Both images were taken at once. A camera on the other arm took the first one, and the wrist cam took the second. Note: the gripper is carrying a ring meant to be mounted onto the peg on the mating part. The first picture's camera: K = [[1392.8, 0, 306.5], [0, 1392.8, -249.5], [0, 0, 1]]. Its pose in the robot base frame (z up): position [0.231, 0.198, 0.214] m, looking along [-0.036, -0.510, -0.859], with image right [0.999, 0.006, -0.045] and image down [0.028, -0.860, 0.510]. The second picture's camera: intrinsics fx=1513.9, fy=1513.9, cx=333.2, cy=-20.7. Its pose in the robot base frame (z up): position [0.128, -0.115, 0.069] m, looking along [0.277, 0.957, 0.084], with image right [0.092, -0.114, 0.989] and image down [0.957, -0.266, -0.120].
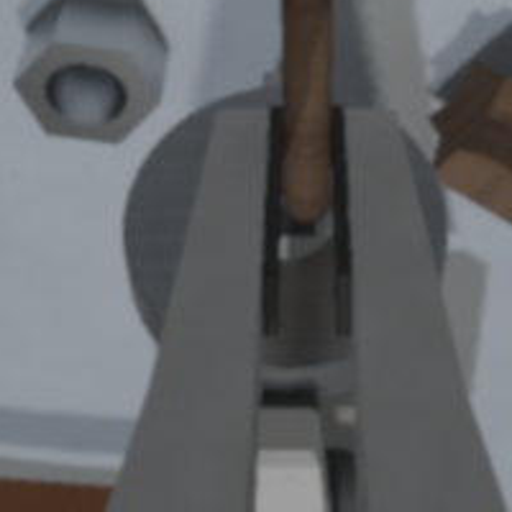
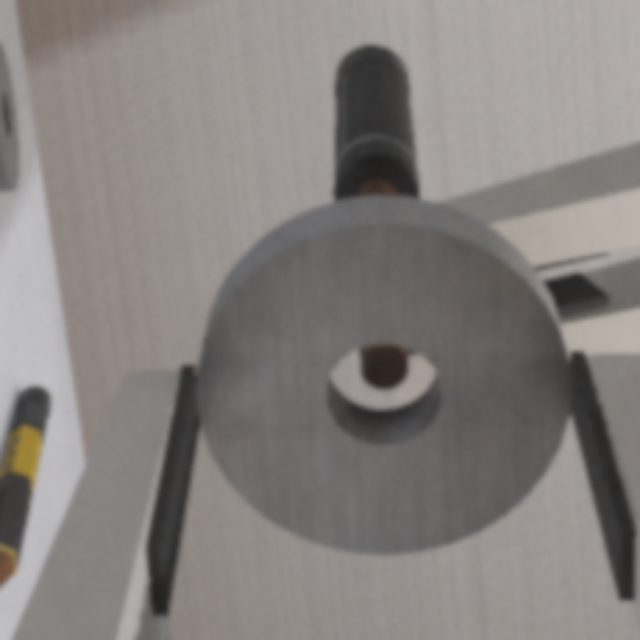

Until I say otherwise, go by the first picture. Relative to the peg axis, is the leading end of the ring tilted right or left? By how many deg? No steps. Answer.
0°
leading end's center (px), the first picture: [285, 214]
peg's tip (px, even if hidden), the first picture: [306, 206]
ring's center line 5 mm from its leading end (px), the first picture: [286, 235]
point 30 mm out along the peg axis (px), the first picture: [306, 326]
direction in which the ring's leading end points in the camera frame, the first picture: [0.00, -0.79, -0.61]
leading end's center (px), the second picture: [382, 360]
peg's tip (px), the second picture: [384, 371]
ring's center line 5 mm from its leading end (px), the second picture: [383, 382]
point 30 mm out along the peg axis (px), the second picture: [391, 523]
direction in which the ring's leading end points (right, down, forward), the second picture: [0.01, -0.28, 0.96]
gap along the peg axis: 2 mm
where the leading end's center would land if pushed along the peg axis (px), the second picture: [382, 350]
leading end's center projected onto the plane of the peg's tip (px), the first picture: [285, 204]
